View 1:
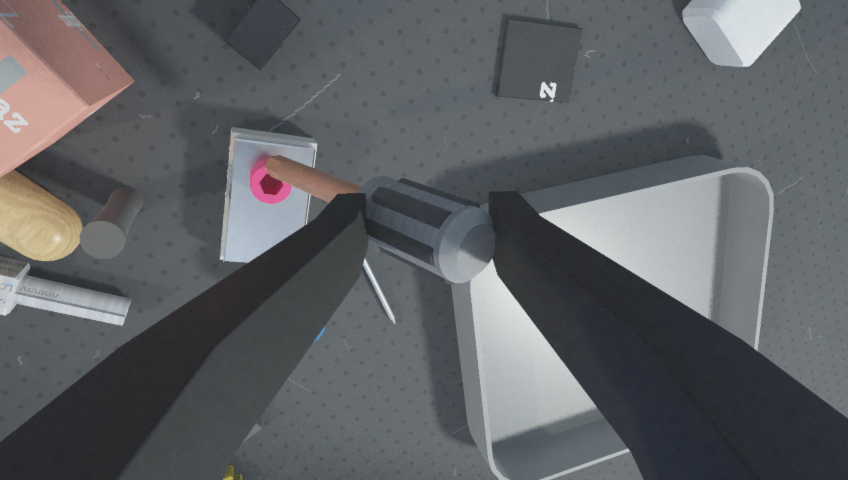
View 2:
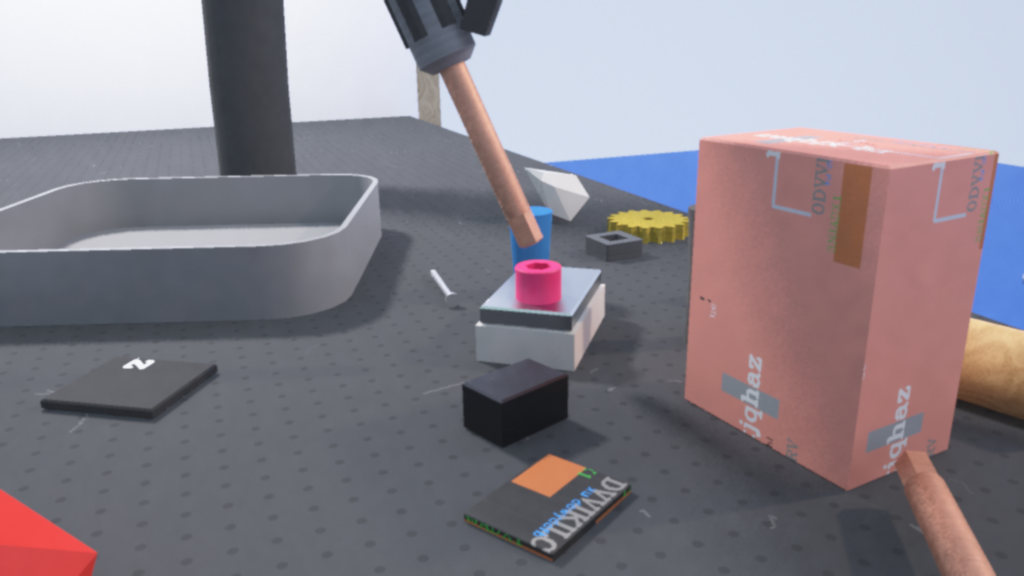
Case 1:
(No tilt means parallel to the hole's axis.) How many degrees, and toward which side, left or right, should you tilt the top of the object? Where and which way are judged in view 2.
23 degrees, right

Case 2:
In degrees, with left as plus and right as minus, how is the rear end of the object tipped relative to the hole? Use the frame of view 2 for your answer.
+23°

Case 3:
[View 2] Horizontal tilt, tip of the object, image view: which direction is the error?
Right

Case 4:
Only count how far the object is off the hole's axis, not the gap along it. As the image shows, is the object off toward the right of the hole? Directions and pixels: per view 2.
No

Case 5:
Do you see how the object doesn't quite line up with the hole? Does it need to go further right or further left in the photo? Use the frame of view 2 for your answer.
It needs to go further right.

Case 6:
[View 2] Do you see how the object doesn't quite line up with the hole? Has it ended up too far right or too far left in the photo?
It's ended up too far left.

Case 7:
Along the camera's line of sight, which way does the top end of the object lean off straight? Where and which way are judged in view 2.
Away from the camera

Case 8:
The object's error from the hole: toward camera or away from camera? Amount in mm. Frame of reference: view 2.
Toward camera, 9 mm.
